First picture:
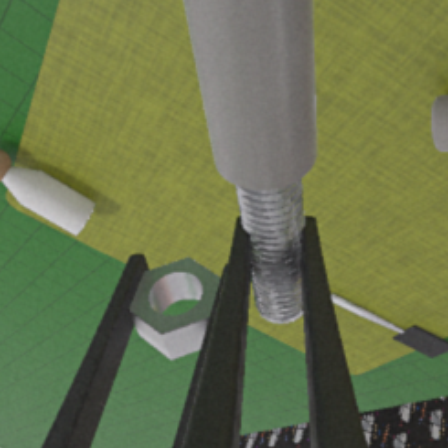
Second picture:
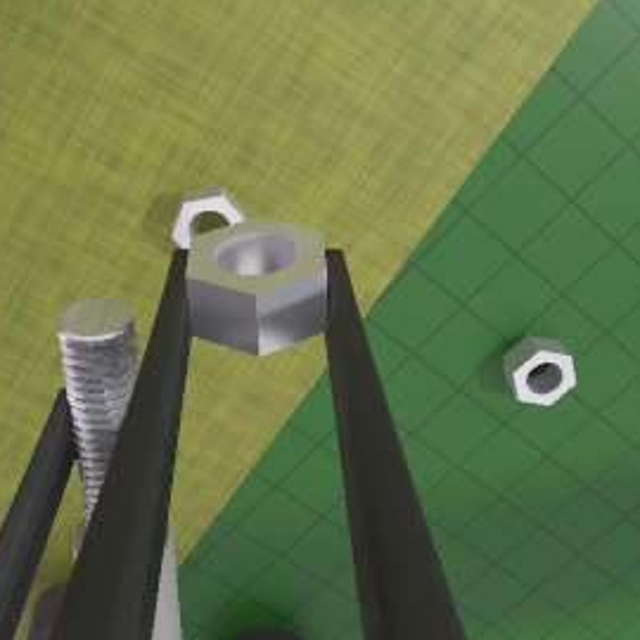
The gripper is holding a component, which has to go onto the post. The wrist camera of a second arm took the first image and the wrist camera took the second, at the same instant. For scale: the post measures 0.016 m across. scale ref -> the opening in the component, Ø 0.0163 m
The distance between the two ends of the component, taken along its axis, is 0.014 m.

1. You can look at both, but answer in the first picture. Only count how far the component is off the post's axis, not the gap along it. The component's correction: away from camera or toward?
Toward the camera.
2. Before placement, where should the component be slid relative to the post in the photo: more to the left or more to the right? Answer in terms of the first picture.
It should be slid more to the right.
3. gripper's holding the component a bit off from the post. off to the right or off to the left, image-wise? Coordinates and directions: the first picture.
to the left
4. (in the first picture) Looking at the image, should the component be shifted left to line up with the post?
No
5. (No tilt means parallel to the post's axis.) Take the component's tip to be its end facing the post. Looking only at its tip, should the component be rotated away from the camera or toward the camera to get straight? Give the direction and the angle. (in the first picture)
Toward the camera, 3°
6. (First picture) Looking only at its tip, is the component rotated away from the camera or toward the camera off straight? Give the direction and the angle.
Away from the camera, 3°
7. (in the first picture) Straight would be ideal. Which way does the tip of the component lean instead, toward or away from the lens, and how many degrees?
Away from the lens, 3°
